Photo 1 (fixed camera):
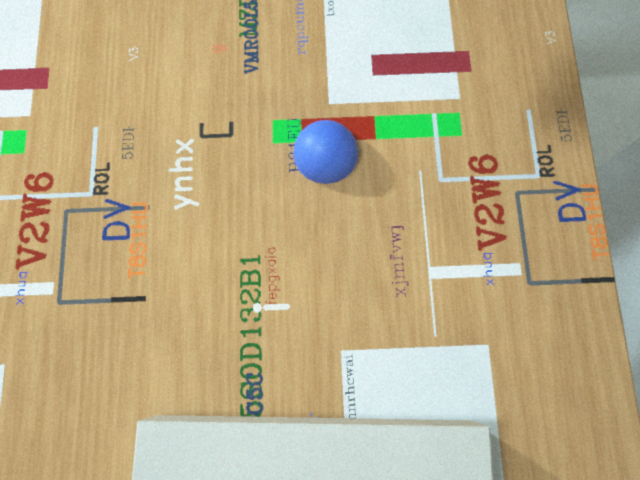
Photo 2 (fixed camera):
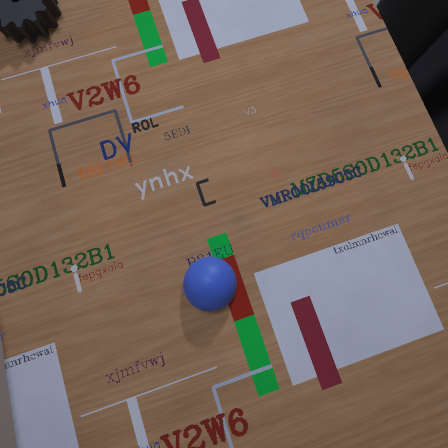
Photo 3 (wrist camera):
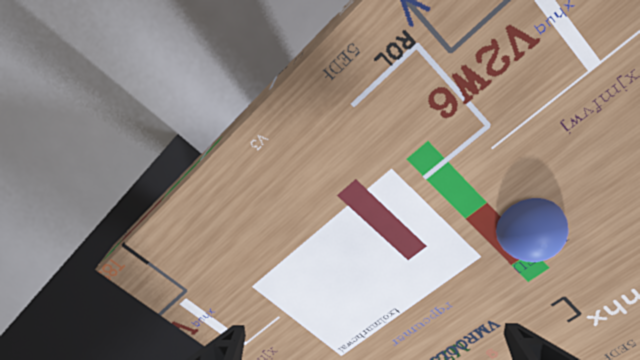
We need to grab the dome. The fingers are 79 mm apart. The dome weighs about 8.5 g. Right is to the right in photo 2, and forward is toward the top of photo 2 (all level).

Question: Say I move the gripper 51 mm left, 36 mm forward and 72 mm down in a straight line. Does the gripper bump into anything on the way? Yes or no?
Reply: No
